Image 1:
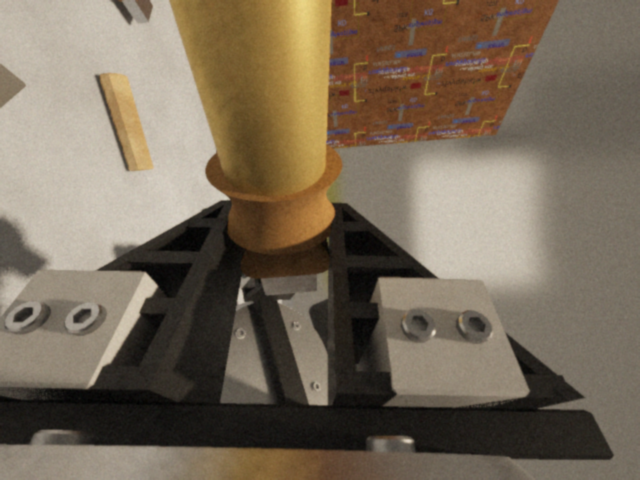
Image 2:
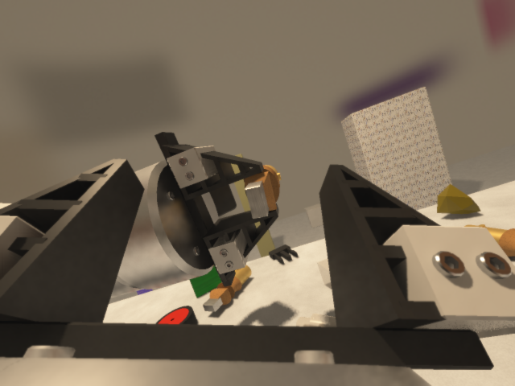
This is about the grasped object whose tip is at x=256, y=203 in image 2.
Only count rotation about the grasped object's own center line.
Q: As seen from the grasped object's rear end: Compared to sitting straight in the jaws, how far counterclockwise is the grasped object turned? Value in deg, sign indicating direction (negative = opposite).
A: 7
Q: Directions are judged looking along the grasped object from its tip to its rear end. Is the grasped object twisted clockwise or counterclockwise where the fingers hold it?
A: Clockwise
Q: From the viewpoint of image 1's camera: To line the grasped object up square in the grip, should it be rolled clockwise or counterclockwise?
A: Clockwise
